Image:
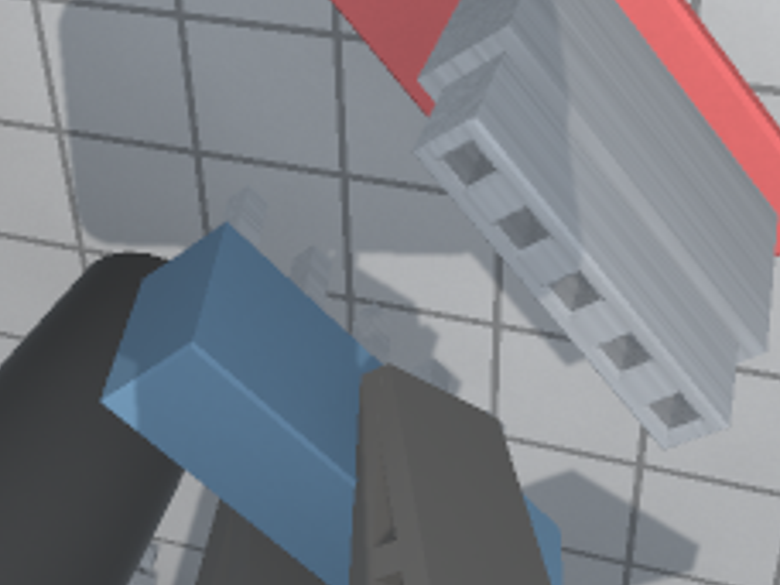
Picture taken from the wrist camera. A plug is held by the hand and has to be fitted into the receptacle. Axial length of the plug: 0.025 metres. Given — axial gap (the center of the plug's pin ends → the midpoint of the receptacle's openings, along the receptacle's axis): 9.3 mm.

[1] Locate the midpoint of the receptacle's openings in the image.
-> (574, 295)
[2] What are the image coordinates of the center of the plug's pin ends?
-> (373, 317)
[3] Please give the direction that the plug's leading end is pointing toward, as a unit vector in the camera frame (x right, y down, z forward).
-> [0.07, -0.53, 0.84]
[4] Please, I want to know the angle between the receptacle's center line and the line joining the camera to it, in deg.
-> 41 degrees
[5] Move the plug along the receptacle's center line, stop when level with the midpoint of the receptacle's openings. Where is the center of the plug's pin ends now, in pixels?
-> (402, 254)
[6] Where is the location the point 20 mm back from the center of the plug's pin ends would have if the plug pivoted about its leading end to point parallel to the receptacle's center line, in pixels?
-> (295, 486)
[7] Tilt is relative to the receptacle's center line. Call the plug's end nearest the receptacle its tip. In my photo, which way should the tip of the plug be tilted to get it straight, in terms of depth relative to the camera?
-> Toward the camera
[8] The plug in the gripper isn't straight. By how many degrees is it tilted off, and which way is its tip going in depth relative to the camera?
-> 4°, tip away from the camera
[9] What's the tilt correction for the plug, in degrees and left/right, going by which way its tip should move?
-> 13° right
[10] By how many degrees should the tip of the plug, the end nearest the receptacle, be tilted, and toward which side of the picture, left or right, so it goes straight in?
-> 13° to the right
